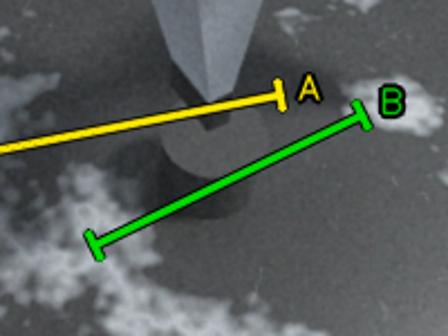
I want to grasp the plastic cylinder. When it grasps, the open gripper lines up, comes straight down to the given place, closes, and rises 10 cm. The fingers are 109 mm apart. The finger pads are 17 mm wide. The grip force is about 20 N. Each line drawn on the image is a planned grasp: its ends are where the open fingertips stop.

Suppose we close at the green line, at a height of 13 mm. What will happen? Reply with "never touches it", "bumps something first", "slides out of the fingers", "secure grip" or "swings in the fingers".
secure grip
